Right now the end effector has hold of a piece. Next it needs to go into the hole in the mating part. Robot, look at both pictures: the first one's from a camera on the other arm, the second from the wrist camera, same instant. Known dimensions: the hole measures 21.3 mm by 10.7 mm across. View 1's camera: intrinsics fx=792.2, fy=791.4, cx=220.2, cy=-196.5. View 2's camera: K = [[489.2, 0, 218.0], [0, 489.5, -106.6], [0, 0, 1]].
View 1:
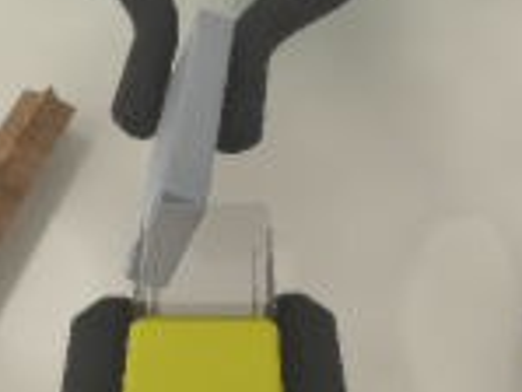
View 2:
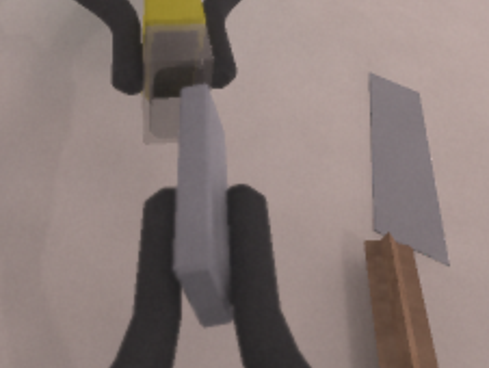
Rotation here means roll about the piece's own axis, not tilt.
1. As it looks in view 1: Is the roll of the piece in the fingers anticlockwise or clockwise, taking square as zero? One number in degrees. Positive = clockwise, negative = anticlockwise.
13.5
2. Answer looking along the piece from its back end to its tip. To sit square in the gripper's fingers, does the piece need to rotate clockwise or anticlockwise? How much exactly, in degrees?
13.5 deg clockwise
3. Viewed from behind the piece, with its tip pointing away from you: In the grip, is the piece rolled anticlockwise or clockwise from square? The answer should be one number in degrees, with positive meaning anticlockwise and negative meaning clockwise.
13.5
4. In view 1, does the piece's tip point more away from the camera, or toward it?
Toward
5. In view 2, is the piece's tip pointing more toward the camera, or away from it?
Away
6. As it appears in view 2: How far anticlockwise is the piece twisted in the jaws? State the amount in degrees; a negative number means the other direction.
13.5
